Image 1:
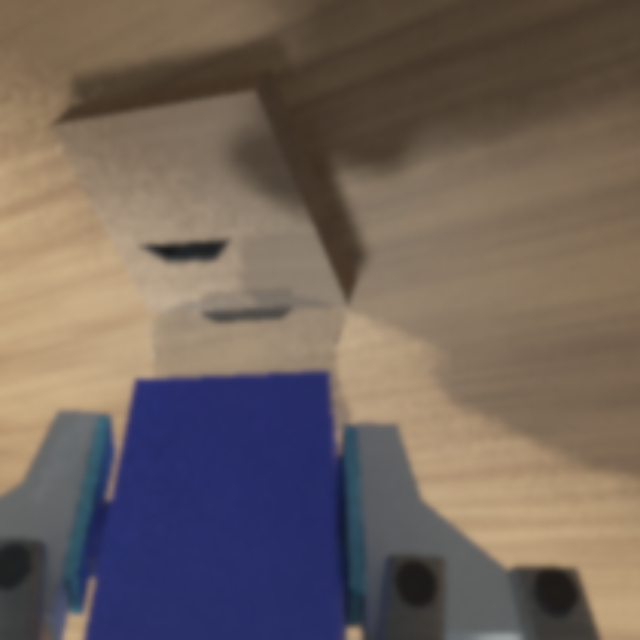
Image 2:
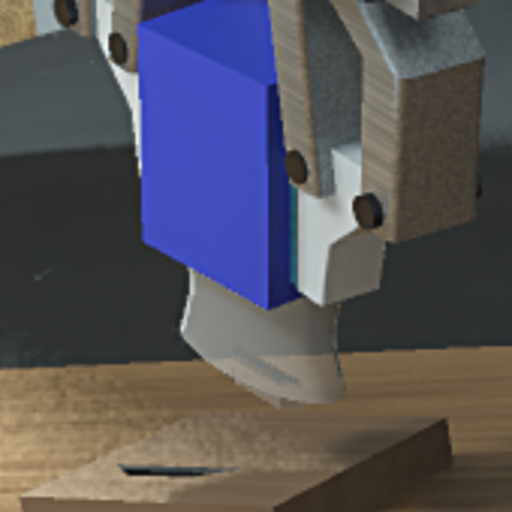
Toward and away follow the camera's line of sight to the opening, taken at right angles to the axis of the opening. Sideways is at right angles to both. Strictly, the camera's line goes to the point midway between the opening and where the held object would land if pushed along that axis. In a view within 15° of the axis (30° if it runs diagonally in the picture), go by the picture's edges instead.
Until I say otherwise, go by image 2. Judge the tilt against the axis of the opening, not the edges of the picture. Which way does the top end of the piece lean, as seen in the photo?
Right

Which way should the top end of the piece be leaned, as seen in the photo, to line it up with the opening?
Left

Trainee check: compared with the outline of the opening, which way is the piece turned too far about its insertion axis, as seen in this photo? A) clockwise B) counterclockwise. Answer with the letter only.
A

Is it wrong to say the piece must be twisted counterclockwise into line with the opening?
No

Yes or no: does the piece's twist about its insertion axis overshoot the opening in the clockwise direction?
Yes

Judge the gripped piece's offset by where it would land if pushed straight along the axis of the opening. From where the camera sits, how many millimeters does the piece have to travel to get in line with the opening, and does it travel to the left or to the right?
15 mm, to the left

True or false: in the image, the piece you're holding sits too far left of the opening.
False

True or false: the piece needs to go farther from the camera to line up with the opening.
True

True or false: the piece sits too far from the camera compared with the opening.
False

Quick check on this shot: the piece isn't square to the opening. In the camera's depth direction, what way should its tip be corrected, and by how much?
Toward the camera, 17.2°

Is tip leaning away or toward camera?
away
